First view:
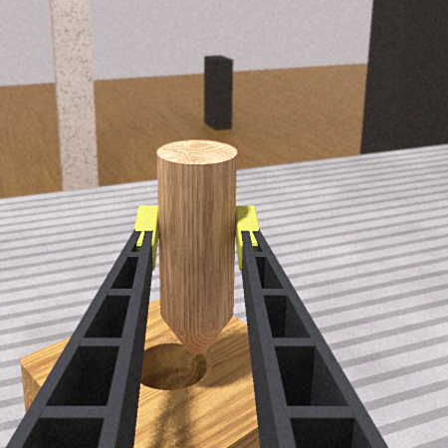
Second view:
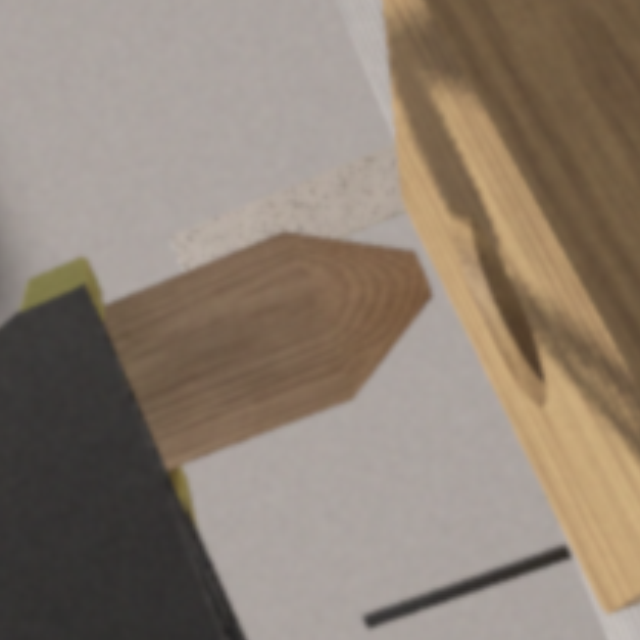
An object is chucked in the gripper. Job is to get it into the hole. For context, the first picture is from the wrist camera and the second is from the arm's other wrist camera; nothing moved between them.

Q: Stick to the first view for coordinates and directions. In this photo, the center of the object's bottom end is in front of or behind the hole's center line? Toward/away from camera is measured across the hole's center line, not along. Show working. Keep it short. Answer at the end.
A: The first view: tip at [196, 348], hole at [169, 360]
The second view: tip at [422, 273], hole at [495, 302]
Let g be the gap along the axis, d the offset away from the first view's camera, and s the offset to the right in the first view
s ≈ 8.5 mm
In the first view it looks 3.2 mm out along the axis: 0.8 g + 0.6 d - 0.02 s = 3.2
In the second view it looks 6.3 mm out along the axis: 0.98 g + 0.17 d - 0.06 s = 6.3
Solving: g = 7.8 mm, d = -4.7 mm
Answer: in front
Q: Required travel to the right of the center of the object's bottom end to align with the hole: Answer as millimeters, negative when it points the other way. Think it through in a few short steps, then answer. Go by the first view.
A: Tip at [196, 348], hole at [169, 360]
Gap along the axis ≈ 7.7 mm
Pushed straight in, it lands at [196, 369]
Its miss has a component of 27.1 px to the right
Scale that way ≈ 3.19 px/mm
Offset = 27.1 / 3.19 = 8.5 mm
Answer: -8.5
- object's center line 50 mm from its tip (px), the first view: [197, 195]
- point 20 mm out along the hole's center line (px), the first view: [168, 304]
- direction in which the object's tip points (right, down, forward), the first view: [0.00, 0.96, 0.29]
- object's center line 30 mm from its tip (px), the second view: [190, 365]
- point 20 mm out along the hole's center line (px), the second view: [343, 361]
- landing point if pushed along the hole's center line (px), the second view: [484, 249]
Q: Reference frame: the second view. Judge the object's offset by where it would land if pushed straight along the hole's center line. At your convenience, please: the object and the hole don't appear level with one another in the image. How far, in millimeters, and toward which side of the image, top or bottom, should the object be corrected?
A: Toward the bottom, 6.5 mm
